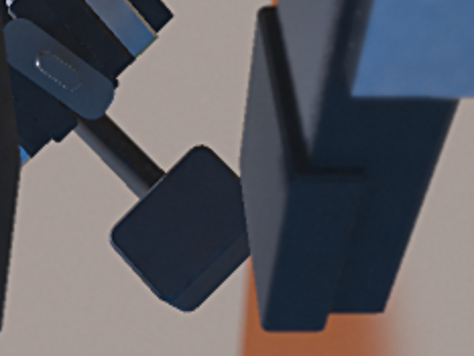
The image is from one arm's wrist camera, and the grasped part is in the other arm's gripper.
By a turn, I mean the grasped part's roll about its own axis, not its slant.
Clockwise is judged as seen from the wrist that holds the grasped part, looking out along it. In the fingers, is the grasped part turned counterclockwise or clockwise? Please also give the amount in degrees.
clockwise, 11°
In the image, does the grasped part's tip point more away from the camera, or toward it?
toward
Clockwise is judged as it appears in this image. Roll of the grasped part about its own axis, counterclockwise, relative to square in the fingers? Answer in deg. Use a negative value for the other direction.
11
